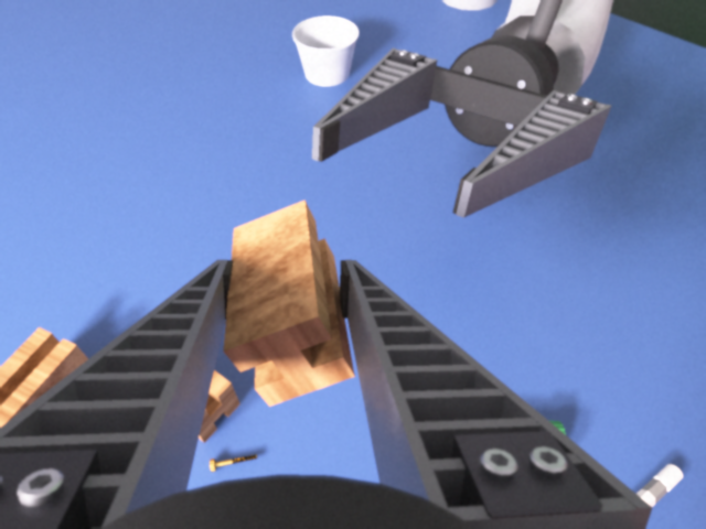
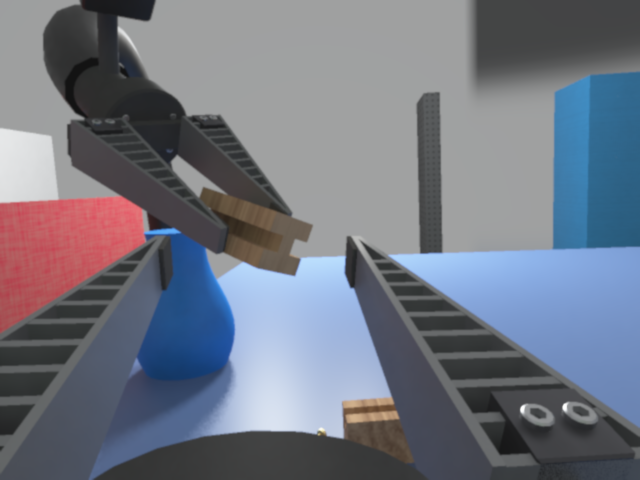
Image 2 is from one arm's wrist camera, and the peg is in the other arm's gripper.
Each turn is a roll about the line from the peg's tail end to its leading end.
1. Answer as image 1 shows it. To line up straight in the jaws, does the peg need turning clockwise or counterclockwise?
clockwise
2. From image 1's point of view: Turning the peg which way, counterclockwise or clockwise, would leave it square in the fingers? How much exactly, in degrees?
clockwise, 25 degrees
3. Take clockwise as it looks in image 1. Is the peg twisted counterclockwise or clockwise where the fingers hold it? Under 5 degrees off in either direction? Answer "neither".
counterclockwise
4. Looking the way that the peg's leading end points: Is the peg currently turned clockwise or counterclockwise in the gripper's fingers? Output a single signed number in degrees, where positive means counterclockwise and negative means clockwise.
25
